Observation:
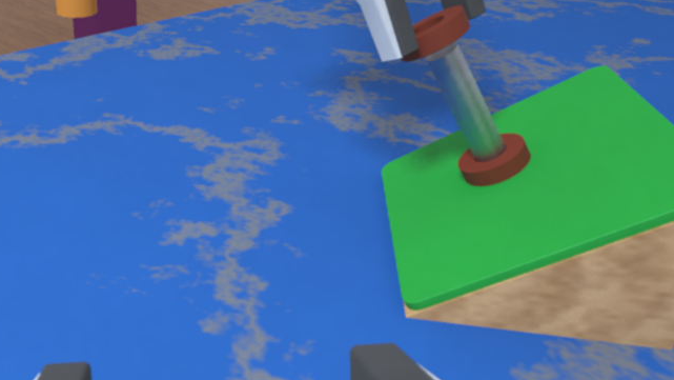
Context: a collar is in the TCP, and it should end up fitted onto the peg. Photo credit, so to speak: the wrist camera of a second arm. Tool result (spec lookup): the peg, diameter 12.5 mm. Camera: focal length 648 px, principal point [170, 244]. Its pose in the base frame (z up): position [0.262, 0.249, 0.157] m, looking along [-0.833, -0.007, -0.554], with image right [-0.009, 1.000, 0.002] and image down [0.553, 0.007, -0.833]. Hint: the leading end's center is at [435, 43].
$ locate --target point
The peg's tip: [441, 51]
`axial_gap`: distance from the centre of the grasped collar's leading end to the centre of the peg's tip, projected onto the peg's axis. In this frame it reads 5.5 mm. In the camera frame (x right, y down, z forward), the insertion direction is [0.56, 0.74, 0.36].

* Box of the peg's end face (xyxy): [425, 42, 457, 61]
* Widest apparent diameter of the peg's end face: 35 px
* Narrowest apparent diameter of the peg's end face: 11 px
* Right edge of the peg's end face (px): [457, 43]
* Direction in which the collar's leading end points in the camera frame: [0.53, 0.80, 0.30]
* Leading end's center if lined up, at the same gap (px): [435, 39]
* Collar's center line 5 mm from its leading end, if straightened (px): [429, 32]
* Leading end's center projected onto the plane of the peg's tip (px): [440, 55]

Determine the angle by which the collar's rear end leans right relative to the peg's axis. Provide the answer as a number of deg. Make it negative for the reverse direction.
1

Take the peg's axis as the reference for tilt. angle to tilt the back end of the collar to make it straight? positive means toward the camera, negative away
+5°

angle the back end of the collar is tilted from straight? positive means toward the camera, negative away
-5°

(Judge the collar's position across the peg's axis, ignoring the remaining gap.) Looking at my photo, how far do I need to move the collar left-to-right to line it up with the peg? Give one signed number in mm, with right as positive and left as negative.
+0.8 mm

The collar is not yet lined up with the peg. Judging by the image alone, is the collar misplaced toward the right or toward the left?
Toward the left

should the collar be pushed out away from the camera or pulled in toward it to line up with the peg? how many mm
pushed out away from the camera, 3.3 mm

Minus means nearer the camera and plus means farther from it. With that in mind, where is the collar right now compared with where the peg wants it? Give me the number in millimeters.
-3.3 mm

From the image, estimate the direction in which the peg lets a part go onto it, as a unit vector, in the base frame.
[0.11, 0.56, -0.82]

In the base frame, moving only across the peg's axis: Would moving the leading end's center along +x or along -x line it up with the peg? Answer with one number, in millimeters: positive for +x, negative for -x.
-3.2

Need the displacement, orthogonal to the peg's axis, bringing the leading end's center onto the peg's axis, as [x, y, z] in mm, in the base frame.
[-3.2, 1.2, 0.4]
